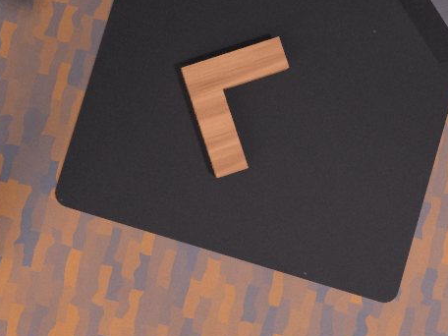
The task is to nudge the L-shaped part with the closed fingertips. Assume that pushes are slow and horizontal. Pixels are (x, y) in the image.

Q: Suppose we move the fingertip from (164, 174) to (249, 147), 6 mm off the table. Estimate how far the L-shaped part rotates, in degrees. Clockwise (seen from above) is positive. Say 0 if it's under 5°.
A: -38
